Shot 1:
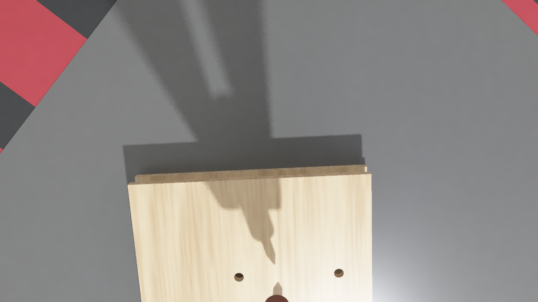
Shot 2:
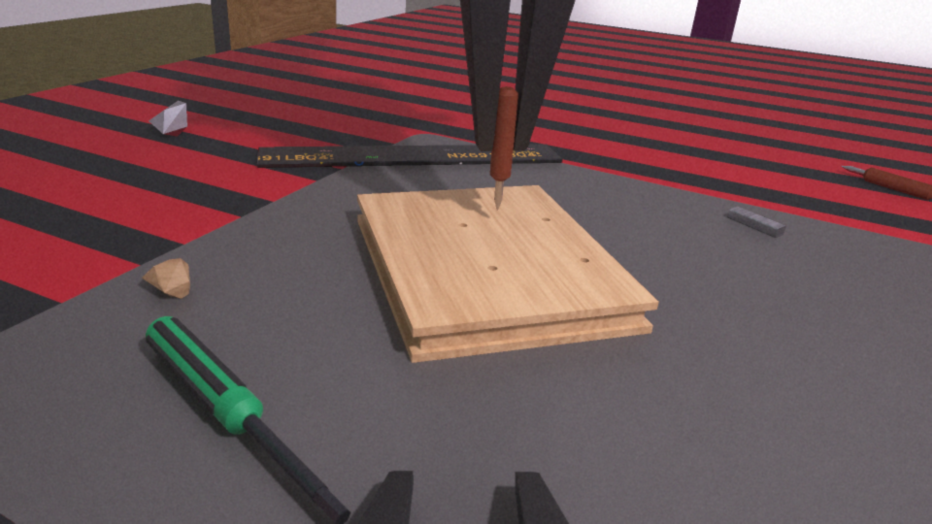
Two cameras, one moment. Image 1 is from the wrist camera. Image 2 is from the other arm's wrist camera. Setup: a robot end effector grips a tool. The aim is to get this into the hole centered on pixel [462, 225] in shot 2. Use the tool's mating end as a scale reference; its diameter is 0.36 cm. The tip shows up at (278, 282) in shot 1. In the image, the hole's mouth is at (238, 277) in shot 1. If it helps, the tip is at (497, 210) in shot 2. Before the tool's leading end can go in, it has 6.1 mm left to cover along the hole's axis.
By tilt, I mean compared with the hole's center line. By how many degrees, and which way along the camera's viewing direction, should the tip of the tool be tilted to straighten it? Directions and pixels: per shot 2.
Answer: 2° toward the camera

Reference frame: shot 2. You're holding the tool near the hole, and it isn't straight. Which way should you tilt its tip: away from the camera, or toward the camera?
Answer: toward

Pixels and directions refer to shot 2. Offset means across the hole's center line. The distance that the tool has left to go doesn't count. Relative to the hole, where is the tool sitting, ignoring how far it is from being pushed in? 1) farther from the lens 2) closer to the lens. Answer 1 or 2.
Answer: 1

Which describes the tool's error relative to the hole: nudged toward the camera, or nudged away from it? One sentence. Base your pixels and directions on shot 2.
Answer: It's nudged away from the camera.
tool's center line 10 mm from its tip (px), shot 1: (277, 295)
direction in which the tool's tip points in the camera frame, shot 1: [0.04, -0.26, 0.97]
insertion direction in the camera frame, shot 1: [0.01, -0.23, 0.97]
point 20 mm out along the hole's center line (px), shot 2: (466, 183)
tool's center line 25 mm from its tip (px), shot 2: (501, 158)
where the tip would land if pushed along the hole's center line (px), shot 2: (496, 222)
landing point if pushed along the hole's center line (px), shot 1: (278, 275)
